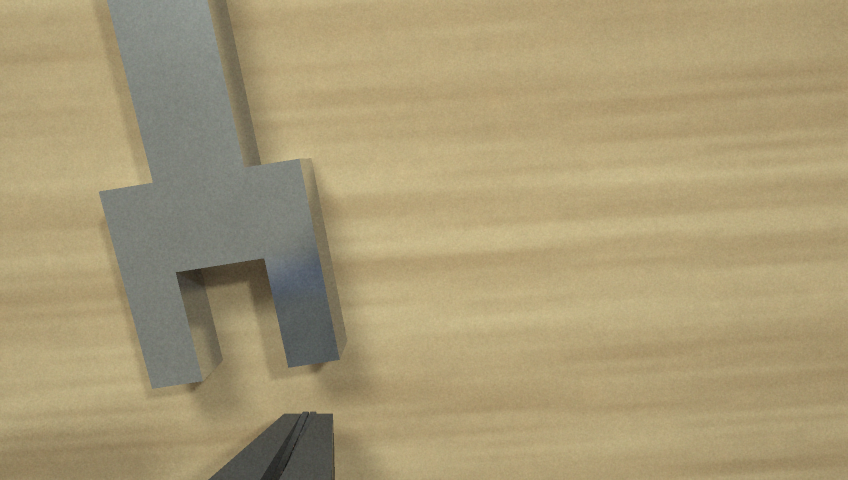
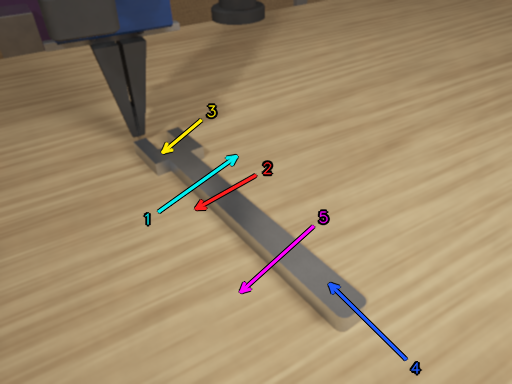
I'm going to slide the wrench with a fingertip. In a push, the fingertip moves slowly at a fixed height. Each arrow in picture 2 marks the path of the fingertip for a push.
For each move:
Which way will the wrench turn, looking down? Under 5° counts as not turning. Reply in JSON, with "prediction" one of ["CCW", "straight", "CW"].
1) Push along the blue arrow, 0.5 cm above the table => {"prediction": "straight"}
